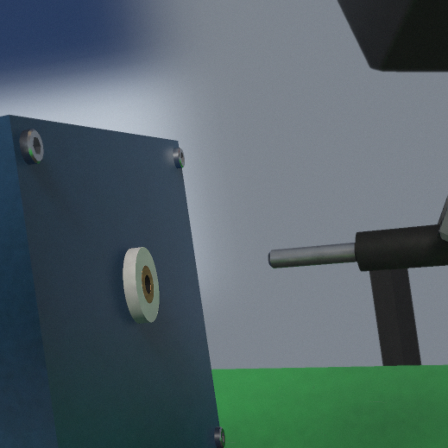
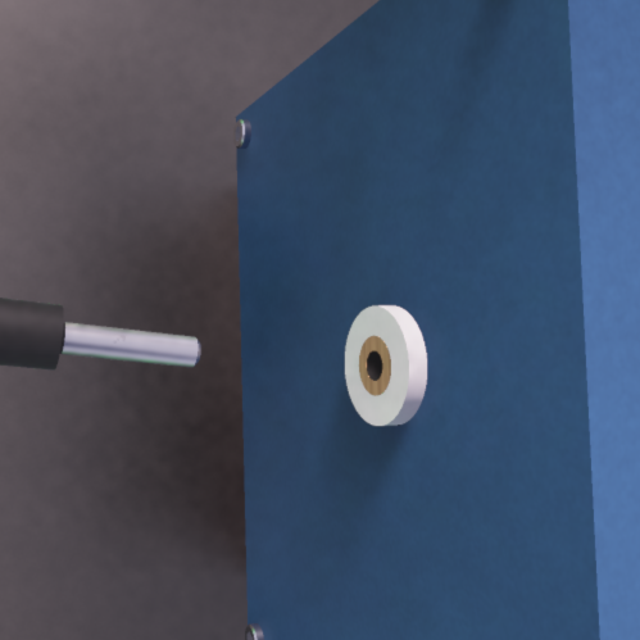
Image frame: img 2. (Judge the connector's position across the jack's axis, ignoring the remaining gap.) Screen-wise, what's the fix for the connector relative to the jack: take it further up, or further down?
Take it further down on the screen.
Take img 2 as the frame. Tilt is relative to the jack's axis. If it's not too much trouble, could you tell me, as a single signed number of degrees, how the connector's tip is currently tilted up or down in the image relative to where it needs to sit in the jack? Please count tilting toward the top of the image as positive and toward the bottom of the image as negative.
-7°
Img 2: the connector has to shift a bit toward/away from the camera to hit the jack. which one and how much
away, 2.7 mm
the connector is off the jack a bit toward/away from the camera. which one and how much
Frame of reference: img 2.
toward, 2.7 mm
